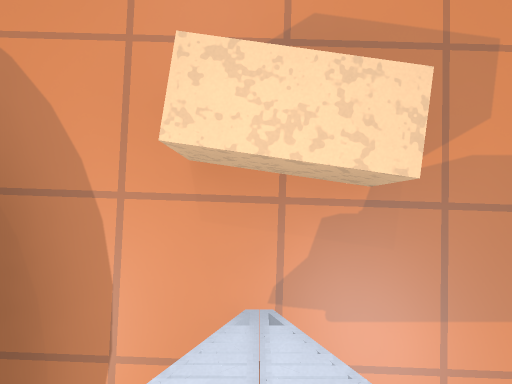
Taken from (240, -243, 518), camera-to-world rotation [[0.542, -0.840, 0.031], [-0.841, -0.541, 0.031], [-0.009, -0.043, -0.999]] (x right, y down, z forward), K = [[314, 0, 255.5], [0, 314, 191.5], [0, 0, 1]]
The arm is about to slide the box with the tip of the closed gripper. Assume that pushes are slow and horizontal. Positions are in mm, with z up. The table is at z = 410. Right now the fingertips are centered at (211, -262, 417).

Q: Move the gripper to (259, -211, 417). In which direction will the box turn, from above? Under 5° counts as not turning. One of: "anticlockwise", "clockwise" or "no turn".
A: clockwise

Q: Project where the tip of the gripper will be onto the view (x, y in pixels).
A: (206, 103)

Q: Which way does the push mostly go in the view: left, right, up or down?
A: up
